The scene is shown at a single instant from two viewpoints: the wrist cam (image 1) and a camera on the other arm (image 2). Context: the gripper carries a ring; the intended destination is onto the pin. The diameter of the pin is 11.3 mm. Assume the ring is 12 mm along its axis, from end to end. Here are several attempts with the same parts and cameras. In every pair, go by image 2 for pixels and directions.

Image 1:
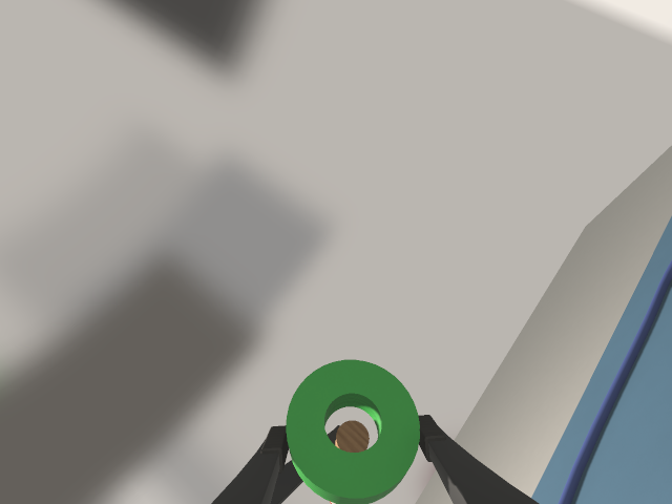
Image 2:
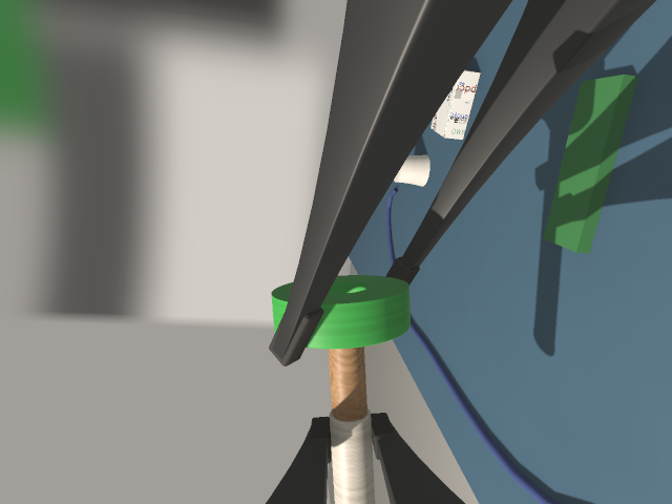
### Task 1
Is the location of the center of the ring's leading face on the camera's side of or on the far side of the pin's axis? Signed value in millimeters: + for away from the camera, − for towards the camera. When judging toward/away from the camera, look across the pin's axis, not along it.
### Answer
-0.3
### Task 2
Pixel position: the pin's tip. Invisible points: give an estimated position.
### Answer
(345, 333)
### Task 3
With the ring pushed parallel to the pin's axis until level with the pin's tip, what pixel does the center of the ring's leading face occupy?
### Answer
(342, 333)
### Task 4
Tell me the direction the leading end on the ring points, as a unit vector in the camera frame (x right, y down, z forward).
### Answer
[0.06, 0.99, 0.11]

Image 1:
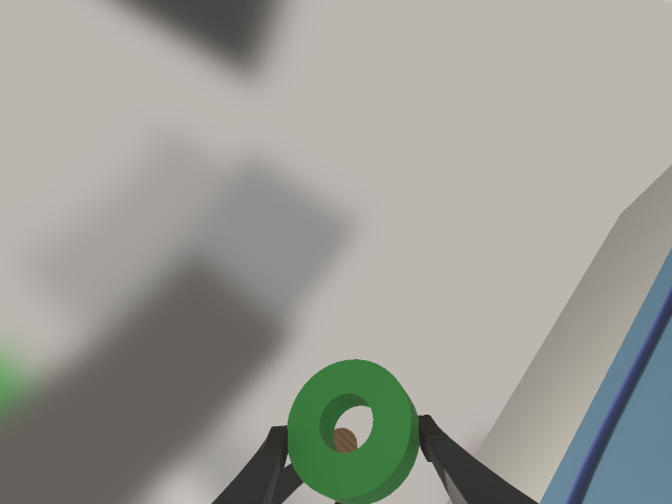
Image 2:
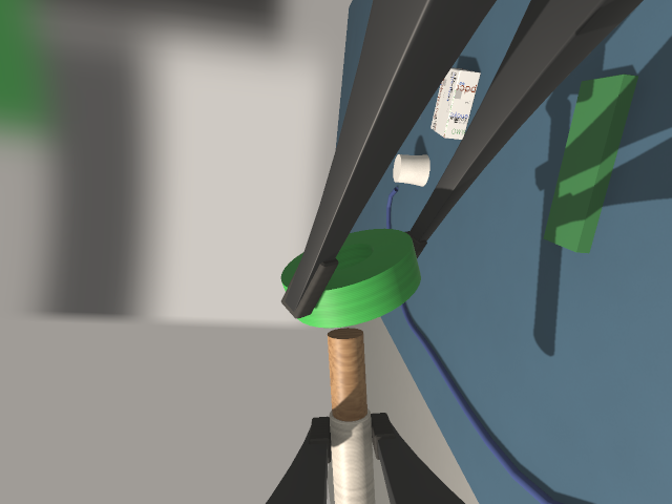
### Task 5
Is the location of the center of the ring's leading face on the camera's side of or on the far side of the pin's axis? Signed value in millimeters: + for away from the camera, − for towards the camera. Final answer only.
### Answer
4.5
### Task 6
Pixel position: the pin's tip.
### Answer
(345, 333)
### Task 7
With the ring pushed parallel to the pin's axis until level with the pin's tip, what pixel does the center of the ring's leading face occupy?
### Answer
(357, 328)
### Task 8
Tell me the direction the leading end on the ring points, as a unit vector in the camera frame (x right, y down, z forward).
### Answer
[0.29, 0.89, 0.34]

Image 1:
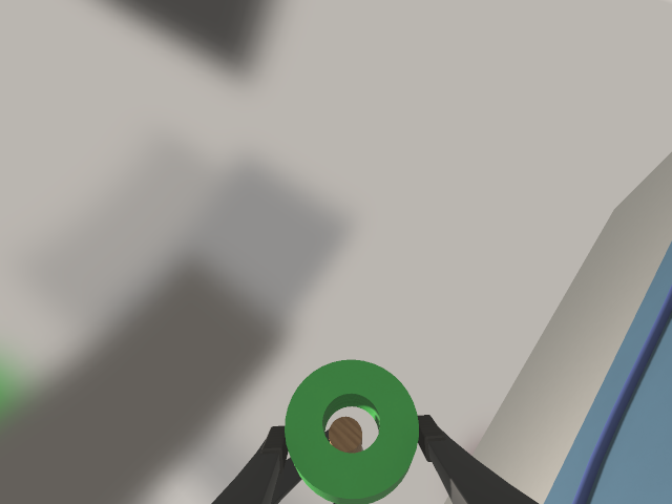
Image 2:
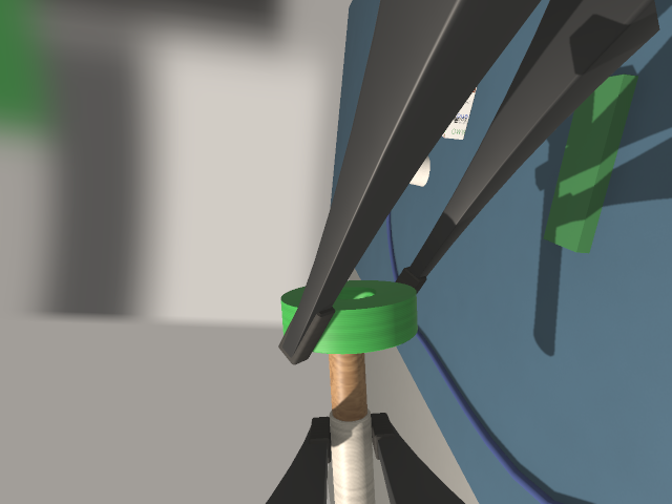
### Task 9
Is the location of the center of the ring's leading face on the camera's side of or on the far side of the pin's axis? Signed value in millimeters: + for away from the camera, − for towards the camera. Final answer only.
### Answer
1.5
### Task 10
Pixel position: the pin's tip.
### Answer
(345, 333)
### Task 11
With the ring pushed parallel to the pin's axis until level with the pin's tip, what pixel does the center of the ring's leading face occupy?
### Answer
(350, 331)
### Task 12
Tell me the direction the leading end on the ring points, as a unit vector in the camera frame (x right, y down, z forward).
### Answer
[0.06, 0.99, 0.11]

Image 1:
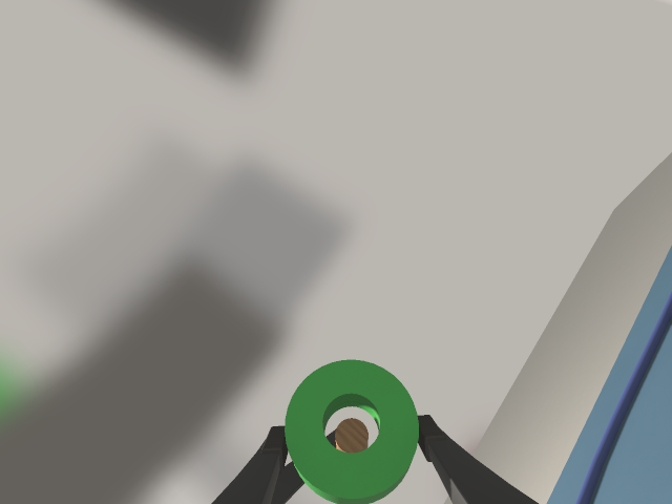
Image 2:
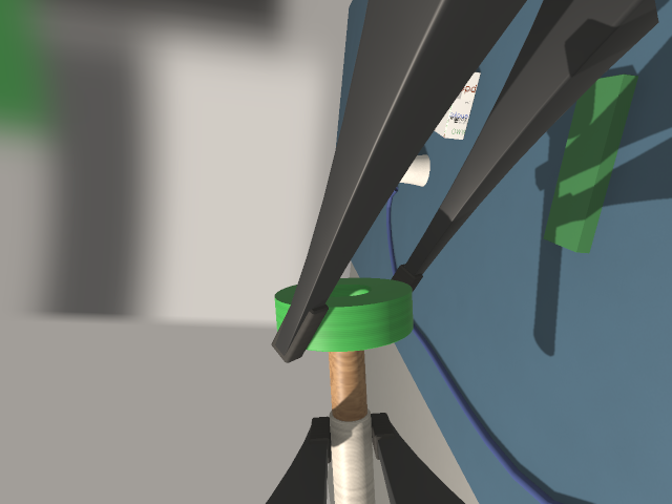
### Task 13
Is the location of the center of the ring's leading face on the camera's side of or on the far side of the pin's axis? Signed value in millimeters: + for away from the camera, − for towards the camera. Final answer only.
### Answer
0.0
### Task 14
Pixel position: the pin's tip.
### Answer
(345, 333)
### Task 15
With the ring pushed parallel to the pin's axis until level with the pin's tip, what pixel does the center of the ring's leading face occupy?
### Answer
(345, 333)
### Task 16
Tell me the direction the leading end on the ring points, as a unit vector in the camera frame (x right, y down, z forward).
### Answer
[0.06, 0.99, 0.11]

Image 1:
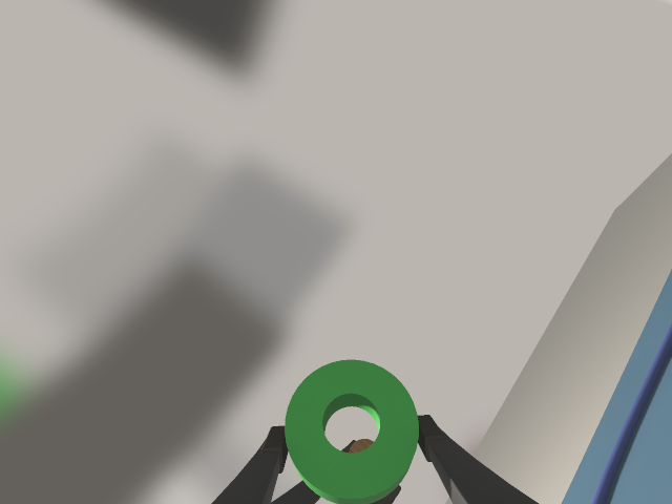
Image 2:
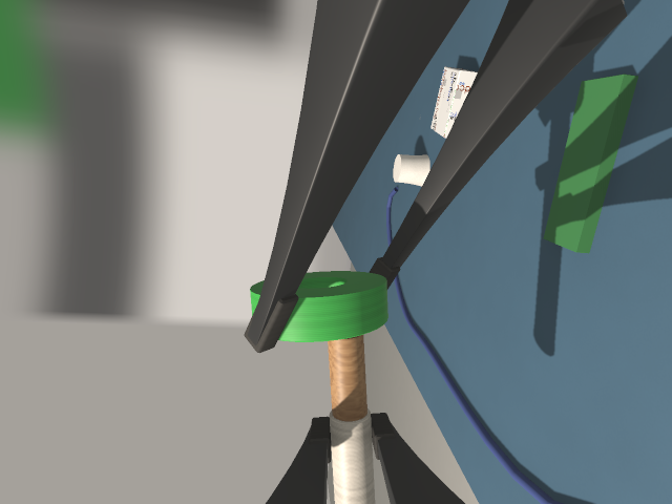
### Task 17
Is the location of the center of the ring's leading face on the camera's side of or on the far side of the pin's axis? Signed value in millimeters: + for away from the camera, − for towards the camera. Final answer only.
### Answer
1.3
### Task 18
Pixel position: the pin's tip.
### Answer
(345, 333)
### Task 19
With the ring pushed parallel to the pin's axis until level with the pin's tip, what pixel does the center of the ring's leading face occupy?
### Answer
(322, 333)
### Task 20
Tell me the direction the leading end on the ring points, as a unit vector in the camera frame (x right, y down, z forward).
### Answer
[0.06, 0.99, 0.11]

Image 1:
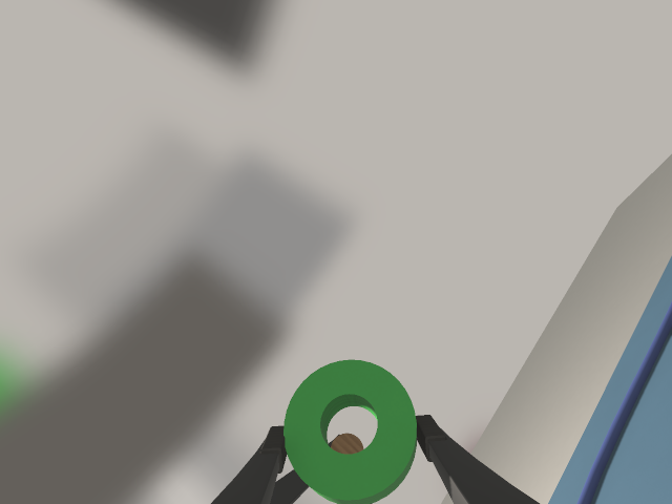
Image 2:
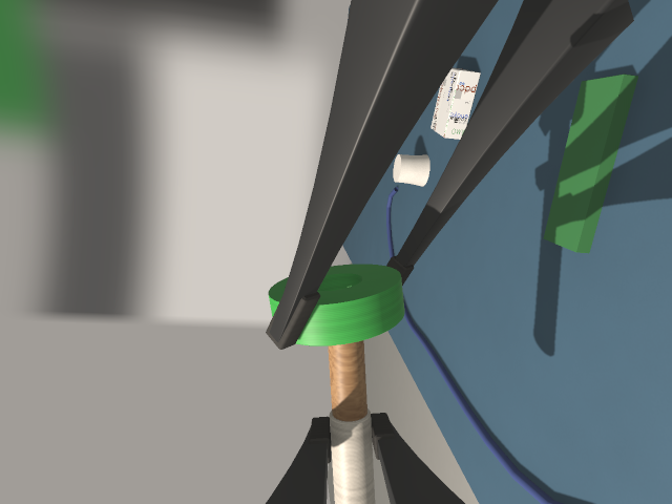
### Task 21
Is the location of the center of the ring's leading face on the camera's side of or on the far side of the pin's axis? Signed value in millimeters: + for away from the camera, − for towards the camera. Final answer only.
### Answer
4.7
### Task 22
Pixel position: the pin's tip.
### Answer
(345, 333)
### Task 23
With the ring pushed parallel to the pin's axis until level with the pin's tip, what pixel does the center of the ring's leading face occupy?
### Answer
(340, 329)
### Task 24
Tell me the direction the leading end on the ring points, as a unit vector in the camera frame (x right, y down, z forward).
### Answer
[0.13, 0.97, 0.21]
